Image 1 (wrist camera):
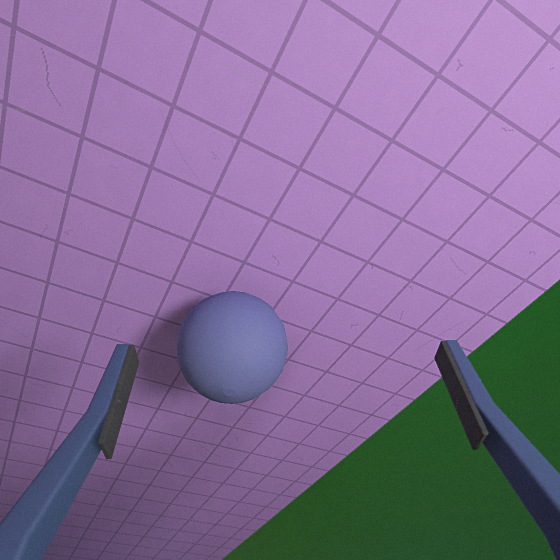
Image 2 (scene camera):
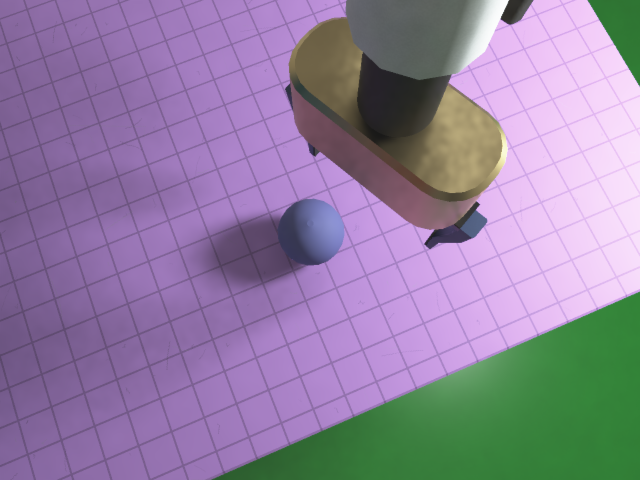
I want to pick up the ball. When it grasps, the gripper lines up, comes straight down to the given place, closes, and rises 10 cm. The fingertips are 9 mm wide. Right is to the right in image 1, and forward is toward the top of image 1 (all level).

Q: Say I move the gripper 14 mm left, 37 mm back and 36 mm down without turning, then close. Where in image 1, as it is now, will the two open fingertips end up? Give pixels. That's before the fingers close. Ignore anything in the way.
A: (141, 347) and (365, 345)

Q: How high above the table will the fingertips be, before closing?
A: 34 mm

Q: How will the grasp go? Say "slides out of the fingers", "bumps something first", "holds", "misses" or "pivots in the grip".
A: holds

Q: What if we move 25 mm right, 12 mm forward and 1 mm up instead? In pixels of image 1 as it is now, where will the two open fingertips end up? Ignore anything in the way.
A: (206, 327) and (519, 324)

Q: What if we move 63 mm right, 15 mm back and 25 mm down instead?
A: (308, 327) and (552, 324)

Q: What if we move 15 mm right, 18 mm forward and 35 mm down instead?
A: (187, 252) and (456, 251)

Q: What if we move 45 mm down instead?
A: (160, 273) and (403, 272)
